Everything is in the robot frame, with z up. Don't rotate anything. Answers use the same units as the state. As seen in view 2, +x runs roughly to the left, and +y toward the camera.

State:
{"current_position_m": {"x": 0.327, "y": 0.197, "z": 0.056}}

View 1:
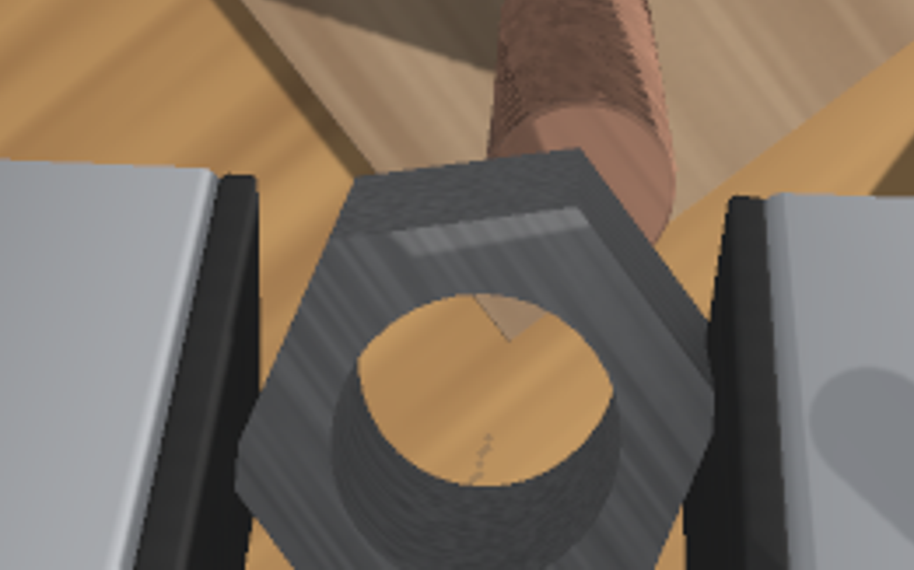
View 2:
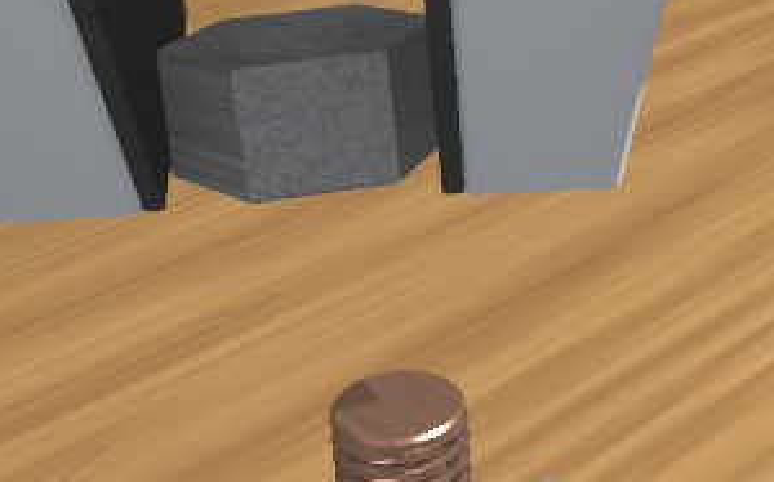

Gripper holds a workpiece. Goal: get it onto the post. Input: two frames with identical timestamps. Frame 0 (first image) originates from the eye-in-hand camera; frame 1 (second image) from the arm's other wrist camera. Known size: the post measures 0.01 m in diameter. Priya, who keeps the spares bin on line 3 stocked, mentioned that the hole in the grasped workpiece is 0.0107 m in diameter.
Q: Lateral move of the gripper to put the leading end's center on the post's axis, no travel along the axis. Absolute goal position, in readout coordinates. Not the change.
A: {"x": 0.323, "y": 0.198, "z": 0.056}

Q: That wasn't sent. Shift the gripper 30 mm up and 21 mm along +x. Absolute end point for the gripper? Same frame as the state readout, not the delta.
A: {"x": 0.348, "y": 0.197, "z": 0.086}
